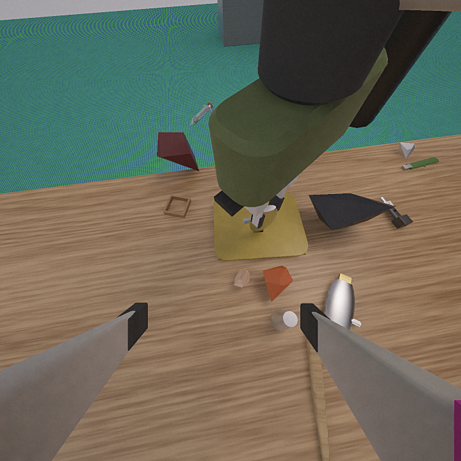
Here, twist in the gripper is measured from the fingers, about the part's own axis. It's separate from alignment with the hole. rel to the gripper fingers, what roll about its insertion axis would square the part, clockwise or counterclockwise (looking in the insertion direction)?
counterclockwise
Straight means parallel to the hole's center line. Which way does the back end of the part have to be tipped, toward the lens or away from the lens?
Away from the lens
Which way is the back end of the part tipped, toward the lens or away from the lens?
Toward the lens
